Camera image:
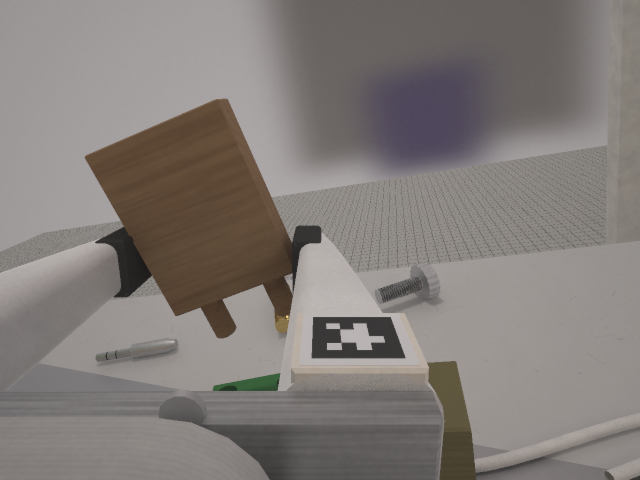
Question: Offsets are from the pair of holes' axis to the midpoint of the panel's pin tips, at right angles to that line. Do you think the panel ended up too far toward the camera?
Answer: Yes

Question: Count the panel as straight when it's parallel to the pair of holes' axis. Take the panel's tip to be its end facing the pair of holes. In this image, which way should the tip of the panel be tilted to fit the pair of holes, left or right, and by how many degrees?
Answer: Left, 11 degrees

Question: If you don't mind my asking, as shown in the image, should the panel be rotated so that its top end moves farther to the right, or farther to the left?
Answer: Its top end should move 11° farther to the right.

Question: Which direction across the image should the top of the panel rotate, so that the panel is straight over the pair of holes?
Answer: Right

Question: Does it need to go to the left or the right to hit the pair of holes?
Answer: left

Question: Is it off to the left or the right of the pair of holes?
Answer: right

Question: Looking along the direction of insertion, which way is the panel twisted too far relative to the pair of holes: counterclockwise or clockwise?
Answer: clockwise
